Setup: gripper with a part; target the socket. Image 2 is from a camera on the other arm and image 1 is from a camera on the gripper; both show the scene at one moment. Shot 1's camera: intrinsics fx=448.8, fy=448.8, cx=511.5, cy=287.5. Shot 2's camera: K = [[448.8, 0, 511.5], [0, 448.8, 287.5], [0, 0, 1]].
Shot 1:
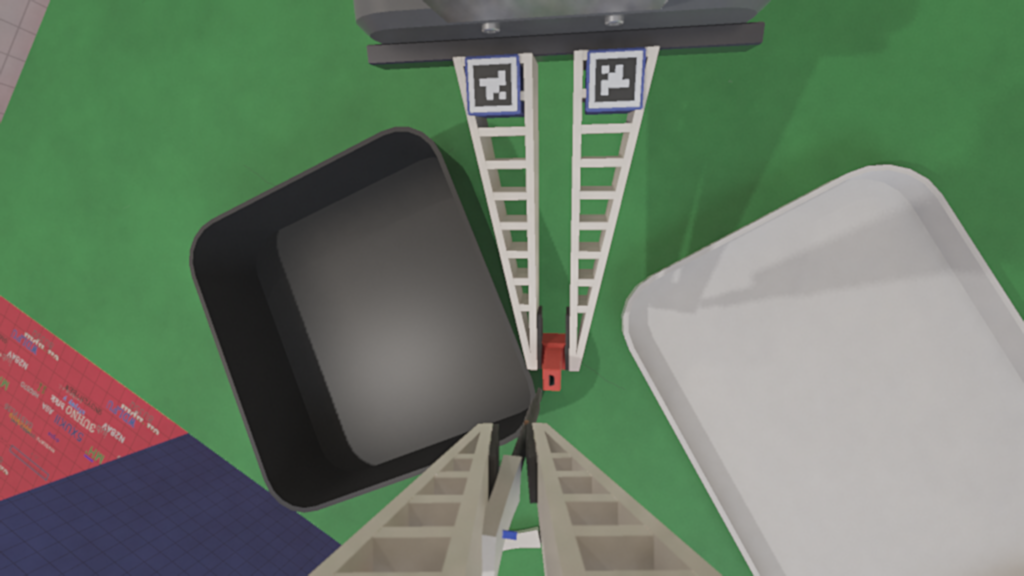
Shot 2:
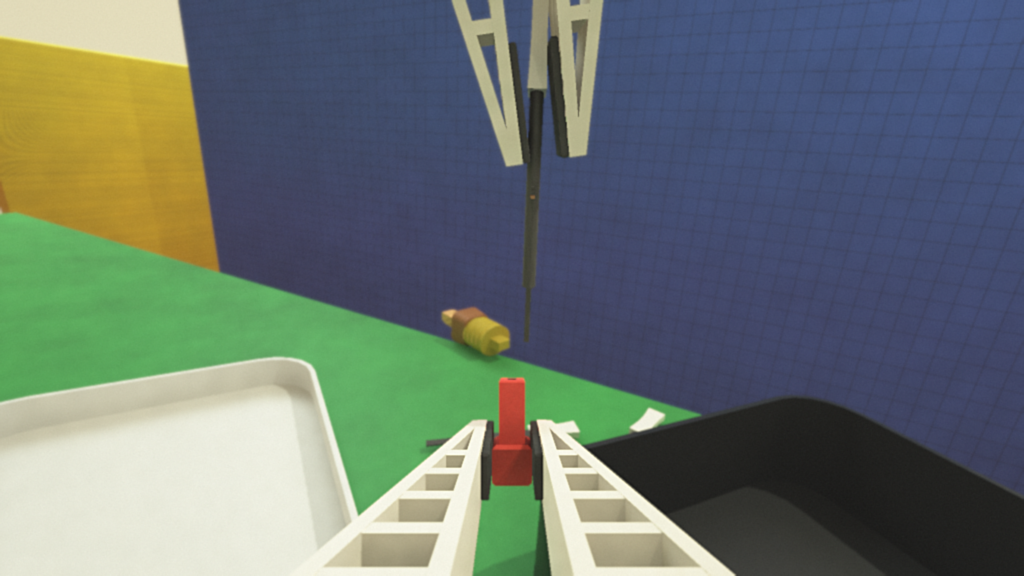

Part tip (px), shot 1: [539, 393]
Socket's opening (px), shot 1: [551, 380]
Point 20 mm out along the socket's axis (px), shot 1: [548, 418]
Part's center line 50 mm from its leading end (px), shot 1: [516, 462]
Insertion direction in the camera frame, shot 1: [0.13, -0.43, 0.89]
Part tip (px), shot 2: [526, 339]
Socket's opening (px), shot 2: [512, 379]
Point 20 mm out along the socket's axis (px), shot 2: [512, 299]
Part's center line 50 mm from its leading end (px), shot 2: [535, 128]
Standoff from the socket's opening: 9.9 mm
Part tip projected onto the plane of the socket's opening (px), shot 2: [526, 379]
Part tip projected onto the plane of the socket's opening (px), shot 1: [541, 376]
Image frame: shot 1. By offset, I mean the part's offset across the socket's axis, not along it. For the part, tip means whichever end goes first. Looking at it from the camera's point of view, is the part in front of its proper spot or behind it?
front
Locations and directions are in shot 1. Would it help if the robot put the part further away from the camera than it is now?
Yes
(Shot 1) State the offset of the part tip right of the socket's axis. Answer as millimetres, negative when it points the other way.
-3.7
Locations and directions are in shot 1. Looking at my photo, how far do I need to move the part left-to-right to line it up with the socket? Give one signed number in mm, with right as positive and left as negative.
+3.7 mm
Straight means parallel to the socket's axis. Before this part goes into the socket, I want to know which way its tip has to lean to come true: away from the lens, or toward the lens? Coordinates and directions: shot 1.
Toward the lens
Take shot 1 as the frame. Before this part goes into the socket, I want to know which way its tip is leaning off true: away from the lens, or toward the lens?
Away from the lens
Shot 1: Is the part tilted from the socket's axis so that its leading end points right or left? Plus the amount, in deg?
Right, 3.7 deg
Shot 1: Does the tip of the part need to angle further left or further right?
Further left
